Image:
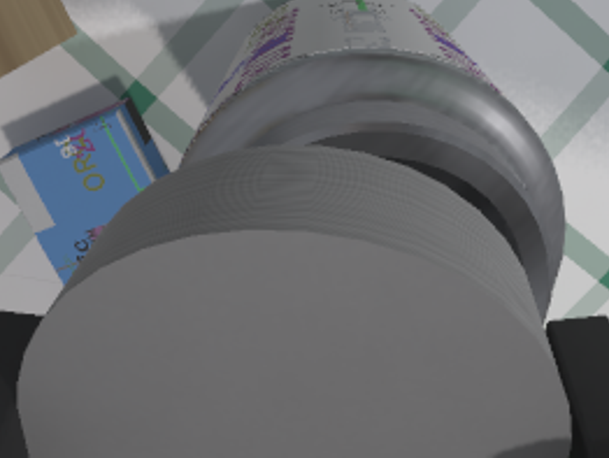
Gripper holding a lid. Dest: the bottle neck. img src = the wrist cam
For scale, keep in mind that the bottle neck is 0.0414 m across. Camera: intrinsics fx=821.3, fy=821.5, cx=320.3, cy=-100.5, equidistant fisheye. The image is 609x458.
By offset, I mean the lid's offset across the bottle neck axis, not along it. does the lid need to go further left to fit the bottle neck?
no
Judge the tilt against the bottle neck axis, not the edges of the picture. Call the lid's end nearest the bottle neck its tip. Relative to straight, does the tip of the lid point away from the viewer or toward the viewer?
toward
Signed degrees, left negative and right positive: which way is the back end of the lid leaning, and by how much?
-4°
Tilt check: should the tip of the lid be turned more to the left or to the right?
left
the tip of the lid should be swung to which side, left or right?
left
